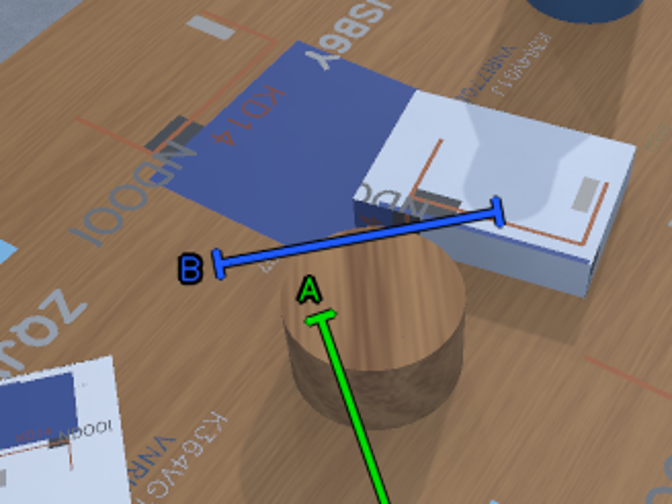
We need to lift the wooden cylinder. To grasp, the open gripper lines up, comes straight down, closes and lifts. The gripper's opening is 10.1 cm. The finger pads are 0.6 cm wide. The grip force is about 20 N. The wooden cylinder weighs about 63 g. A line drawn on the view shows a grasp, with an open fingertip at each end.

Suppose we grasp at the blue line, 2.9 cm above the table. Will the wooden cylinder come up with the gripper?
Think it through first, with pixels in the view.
Open fingertips: (218, 264) and (497, 211)
Way in: clear.
The fingers overlap it by 0.6 cm from their tips.
They only catch its edge, so the first finger pushes it aside.
Answer: No.
